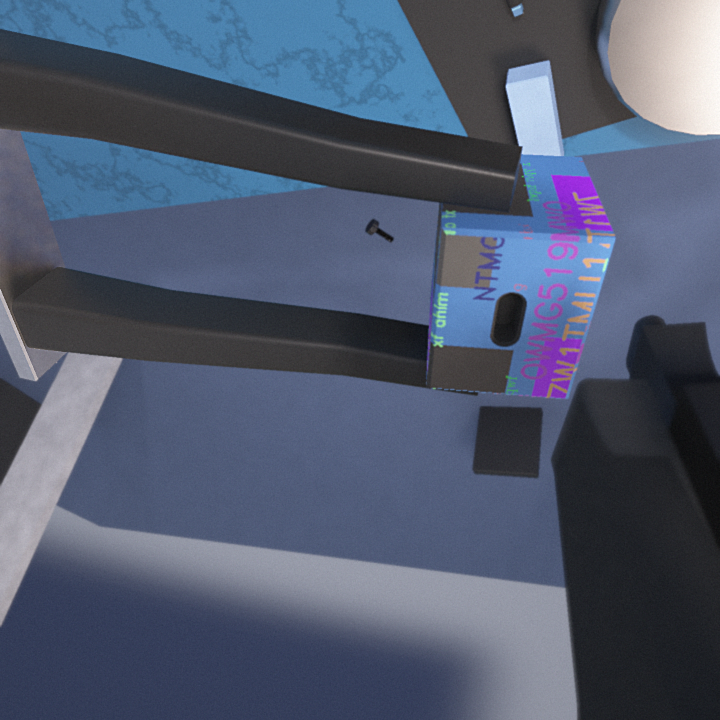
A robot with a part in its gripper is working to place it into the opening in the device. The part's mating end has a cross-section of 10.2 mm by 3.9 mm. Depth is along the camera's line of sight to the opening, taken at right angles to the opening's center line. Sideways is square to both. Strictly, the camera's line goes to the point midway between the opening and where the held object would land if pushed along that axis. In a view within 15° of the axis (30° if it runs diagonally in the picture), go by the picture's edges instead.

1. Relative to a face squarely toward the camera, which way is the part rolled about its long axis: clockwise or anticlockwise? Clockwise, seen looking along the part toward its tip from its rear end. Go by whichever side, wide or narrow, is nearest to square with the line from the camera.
Clockwise

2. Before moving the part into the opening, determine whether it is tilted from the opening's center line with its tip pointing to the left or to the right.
Left

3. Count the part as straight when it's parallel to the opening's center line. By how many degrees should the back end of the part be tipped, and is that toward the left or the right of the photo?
3°, toward the left.

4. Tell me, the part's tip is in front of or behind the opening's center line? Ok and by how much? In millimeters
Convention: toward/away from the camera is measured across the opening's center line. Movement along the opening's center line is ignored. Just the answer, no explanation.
In front, 5 mm

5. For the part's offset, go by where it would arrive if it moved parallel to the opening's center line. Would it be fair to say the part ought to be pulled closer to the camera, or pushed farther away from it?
pushed

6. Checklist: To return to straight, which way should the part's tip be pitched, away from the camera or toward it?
The tip should be pitched 6° away from the camera.

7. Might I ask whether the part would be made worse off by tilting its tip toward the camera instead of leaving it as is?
Yes

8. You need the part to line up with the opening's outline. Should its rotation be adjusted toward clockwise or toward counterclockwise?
It should be adjusted toward clockwise.

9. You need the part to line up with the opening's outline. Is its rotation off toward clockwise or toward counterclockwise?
It's off toward counterclockwise.

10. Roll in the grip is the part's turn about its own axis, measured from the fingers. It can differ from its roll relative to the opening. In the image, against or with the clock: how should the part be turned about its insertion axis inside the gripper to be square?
with the clock

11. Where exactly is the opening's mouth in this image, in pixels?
(508, 320)

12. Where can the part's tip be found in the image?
(643, 342)

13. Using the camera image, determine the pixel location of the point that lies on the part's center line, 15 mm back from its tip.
(681, 427)

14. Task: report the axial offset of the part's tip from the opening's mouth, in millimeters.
19 mm

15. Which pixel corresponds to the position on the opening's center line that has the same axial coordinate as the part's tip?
(517, 394)

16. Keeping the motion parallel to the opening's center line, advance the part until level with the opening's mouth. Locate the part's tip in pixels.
(615, 270)

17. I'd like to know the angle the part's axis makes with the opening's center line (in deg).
7°
